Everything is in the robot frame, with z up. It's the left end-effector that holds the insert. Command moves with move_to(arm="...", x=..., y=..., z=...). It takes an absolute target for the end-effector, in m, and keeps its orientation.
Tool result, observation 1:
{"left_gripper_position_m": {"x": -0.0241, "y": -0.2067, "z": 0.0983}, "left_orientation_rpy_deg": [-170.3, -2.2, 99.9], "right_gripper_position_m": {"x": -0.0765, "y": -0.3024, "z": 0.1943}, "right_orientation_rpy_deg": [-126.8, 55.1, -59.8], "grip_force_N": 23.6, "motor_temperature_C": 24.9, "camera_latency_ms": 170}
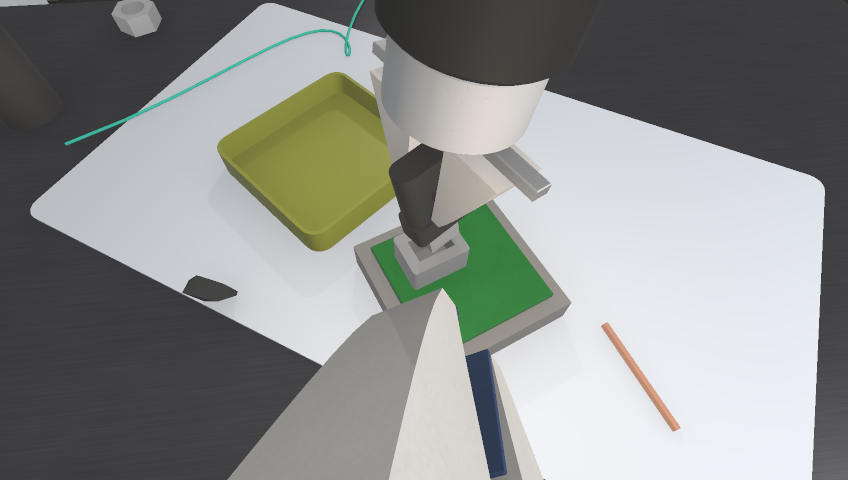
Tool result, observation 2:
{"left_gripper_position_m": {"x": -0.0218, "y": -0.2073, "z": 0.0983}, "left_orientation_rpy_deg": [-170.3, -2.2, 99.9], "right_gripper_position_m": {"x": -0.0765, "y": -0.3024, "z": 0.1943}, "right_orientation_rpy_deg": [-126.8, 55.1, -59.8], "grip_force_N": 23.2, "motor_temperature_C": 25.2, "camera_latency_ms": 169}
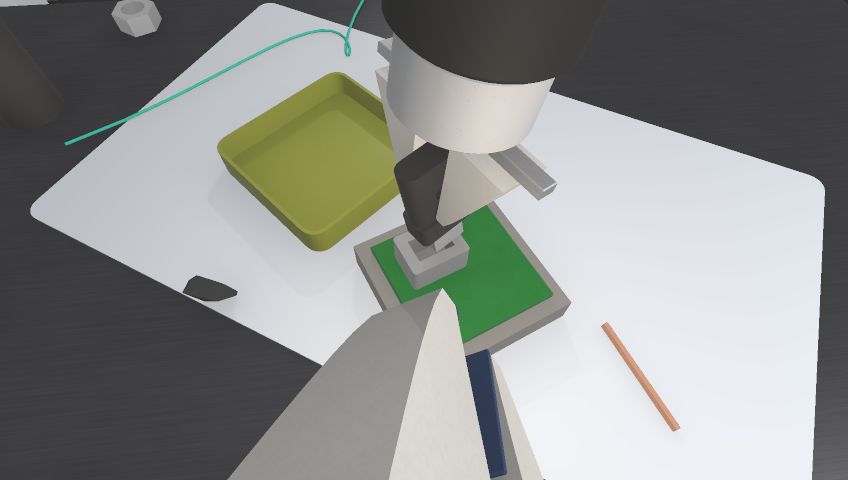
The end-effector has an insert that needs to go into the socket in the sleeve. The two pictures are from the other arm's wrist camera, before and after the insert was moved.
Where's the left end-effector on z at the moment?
0.0983

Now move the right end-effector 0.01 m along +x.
move_to(arm="right", x=-0.0665, y=-0.3024, z=0.1943)

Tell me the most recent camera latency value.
169 ms
